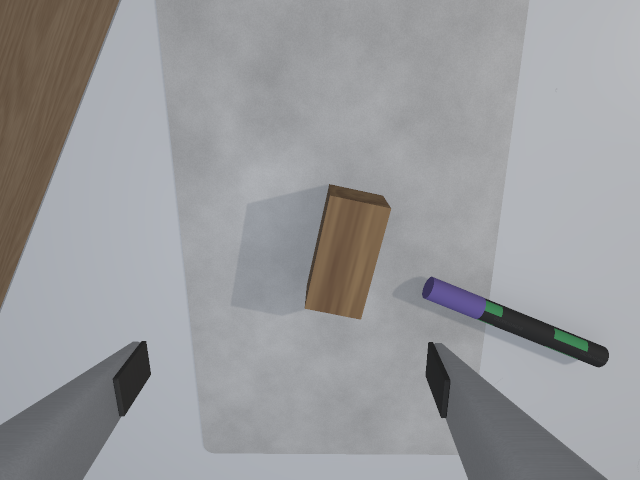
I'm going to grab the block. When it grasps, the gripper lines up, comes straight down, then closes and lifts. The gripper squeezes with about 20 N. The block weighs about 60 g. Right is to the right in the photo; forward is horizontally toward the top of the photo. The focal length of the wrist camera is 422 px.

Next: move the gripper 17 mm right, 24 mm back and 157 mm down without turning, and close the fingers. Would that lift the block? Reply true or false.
true
